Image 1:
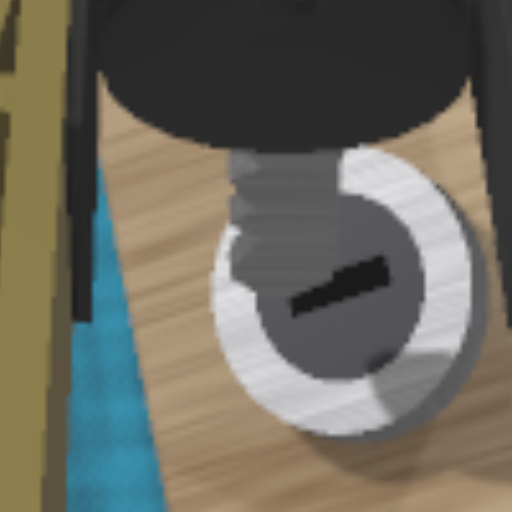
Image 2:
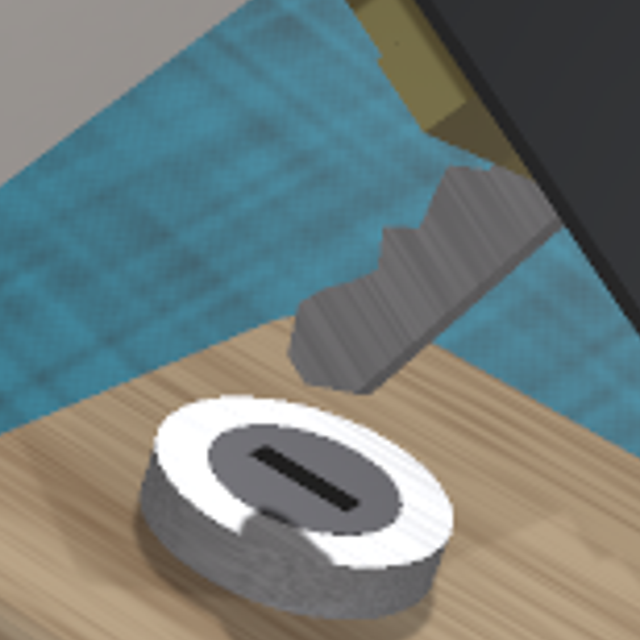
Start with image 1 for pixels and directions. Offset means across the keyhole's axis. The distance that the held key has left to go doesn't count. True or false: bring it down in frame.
False
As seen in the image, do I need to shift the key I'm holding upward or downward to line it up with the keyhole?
upward
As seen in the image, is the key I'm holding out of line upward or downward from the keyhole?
downward
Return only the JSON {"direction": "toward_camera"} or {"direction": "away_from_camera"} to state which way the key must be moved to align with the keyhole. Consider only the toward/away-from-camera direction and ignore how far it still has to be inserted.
{"direction": "toward_camera"}
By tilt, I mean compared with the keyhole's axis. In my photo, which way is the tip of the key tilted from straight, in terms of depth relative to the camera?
Away from the camera
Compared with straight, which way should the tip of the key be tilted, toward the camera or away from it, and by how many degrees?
Toward the camera, 14°
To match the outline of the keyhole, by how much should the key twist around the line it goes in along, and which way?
Anticlockwise, 10°.
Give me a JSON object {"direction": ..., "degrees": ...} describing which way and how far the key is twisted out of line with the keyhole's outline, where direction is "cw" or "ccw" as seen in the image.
{"direction": "cw", "degrees": 10}
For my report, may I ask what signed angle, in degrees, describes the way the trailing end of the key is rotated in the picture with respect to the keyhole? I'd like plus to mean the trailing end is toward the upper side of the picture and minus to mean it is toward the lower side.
+23°
